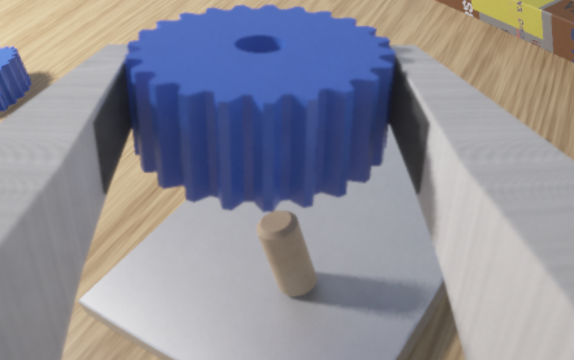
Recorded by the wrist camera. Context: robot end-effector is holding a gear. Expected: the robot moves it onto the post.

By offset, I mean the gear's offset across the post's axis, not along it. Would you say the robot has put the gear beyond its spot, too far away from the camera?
Yes

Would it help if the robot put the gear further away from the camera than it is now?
No

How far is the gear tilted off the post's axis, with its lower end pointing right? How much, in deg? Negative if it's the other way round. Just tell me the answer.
-16

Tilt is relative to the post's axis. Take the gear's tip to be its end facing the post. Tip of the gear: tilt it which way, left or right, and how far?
16° to the right
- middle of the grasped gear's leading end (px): (260, 137)
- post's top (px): (275, 220)
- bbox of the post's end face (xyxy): [260, 210, 291, 231]
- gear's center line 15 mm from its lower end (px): (260, 78)
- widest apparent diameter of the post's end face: 32 px
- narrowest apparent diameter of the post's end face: 20 px
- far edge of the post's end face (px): (272, 211)
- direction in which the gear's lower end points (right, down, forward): [-0.02, 0.93, 0.37]
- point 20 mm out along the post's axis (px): (253, 158)
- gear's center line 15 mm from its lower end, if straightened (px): (242, 82)
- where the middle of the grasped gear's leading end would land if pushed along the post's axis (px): (285, 212)
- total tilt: 16°
